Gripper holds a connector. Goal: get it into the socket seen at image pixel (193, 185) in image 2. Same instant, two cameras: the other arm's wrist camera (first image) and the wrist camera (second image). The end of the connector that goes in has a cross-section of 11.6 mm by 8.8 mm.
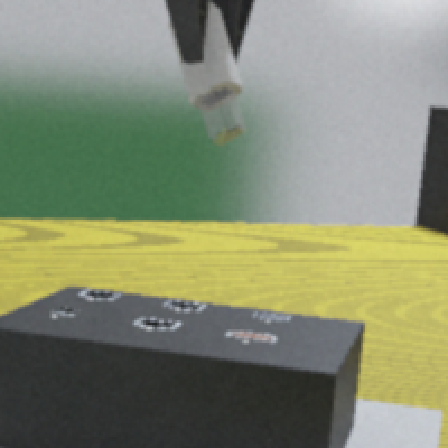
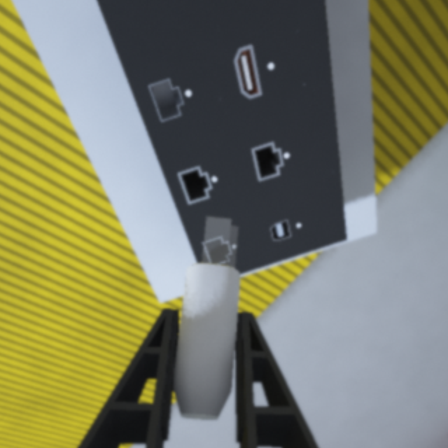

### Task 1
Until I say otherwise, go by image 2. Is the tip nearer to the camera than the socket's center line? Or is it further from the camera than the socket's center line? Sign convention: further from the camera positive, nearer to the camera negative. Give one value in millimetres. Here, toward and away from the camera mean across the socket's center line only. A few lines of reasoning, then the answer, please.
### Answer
Image 2: tip at (218, 228), socket at (193, 185)
Image 1: tip at (229, 136), socket at (184, 305)
Let g be the gap along the axis, d the offset away from image 2's camera, and s the offset to the right in image 2
s ≈ 3.5 mm
In image 2 it looks 12.6 mm out along the axis: 0.42 g + 0.91 d - 0.02 s = 12.6
In image 1 it looks 58.9 mm out along the axis: 0.97 g + 0.07 d - 0.22 s = 58.9
Solving: g = 62.6 mm, d = -15.0 mm
Answer: -15.0
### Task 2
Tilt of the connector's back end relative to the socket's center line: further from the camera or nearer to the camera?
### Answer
Further
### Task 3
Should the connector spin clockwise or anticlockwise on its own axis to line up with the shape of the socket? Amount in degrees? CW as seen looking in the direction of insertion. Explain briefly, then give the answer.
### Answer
Across its tip, its midline runs from (202, 226) to (233, 229)
Matched to the socket, that would run from (202, 228) to (233, 227)
So it's rolled about 18° clockwise
Answer: 18° anticlockwise
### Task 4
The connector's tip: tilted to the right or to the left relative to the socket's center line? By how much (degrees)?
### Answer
20° right
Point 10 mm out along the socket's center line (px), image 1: (185, 279)
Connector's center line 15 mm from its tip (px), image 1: (217, 97)
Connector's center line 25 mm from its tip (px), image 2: (209, 312)
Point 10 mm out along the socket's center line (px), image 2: (197, 196)
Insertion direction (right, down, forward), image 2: [-0.20, -0.63, 0.75]
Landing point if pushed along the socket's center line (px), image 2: (191, 148)
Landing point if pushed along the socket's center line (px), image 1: (219, 312)
